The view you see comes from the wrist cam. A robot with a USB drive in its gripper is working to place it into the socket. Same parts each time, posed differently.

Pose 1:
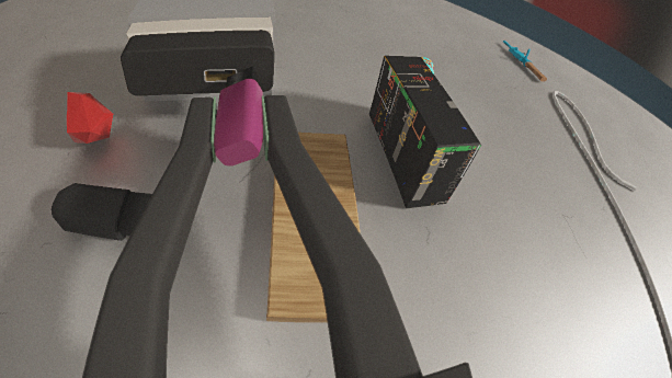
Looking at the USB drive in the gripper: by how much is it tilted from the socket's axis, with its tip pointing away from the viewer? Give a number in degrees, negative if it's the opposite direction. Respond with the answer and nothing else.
0
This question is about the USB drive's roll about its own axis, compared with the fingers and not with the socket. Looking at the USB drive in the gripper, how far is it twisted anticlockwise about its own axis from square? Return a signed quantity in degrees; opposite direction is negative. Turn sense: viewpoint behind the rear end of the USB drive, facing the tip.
+28
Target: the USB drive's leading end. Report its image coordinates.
[242, 75]

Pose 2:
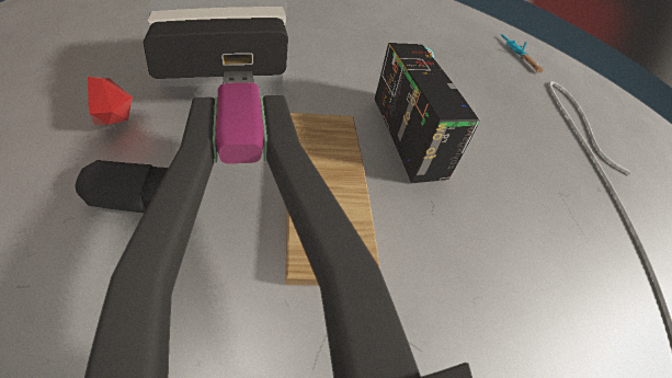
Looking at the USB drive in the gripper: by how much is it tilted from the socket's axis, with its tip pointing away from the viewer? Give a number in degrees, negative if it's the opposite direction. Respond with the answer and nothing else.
0
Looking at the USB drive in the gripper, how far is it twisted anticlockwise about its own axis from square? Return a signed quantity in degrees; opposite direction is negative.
0
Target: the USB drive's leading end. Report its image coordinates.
[238, 75]
